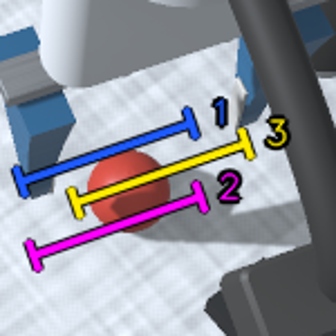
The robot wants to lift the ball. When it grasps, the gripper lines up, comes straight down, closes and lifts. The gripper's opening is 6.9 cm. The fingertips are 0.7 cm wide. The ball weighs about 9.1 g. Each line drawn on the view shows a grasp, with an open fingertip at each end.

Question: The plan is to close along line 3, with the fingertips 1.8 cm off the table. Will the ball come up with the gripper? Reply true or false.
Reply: true
